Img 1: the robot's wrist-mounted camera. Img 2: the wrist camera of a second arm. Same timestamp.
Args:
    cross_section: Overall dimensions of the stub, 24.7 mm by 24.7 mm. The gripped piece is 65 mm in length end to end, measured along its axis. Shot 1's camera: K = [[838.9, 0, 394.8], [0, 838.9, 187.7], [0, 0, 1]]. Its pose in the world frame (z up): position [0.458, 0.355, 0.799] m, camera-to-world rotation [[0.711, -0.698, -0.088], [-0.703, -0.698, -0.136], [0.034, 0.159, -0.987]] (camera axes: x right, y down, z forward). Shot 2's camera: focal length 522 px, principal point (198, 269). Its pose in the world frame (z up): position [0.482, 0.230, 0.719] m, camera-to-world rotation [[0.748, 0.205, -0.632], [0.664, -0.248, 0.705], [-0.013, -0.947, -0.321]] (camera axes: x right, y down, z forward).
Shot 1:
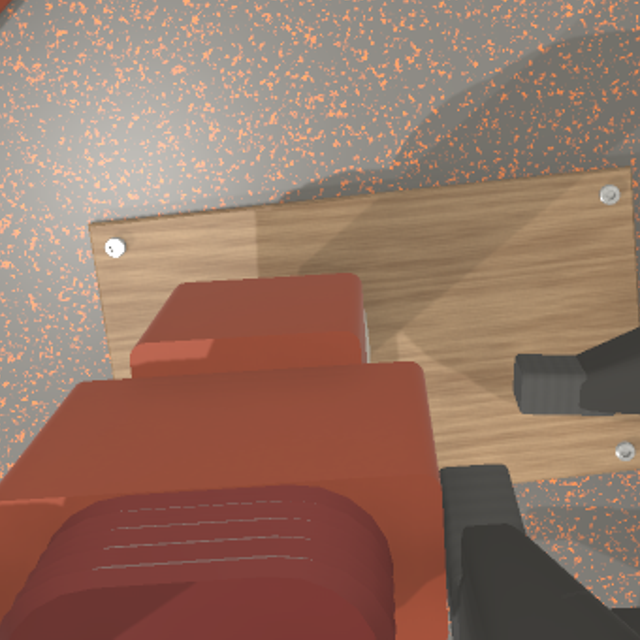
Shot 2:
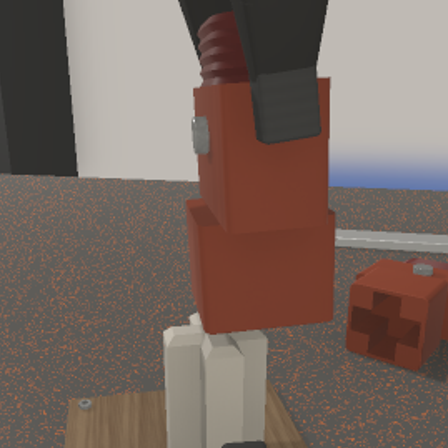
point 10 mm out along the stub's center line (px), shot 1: (290, 443)
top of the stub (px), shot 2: (214, 327)
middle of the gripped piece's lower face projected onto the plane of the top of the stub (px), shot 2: (256, 321)
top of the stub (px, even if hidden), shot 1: (295, 416)
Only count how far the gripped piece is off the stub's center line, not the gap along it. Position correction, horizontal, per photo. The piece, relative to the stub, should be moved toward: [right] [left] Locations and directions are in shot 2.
Left
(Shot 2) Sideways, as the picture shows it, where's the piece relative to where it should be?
Too far right
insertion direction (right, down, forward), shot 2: [0.01, 0.95, 0.32]
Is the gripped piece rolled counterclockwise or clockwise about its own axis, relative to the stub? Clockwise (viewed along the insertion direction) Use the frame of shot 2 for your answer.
clockwise
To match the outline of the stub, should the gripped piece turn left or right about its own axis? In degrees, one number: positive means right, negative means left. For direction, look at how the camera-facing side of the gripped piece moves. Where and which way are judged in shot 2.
3
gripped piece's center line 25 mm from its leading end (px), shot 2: (253, 205)
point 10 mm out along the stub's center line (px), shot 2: (214, 289)
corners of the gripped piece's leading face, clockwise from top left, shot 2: (190, 288), (297, 278), (336, 321), (205, 336)
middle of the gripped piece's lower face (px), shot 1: (274, 365)
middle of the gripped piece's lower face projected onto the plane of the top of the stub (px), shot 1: (277, 354)
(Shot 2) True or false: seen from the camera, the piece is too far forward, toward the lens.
False
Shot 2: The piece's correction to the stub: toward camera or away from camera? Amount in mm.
Toward camera, 4.2 mm.
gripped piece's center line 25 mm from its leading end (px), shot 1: (254, 443)
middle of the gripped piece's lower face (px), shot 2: (256, 303)
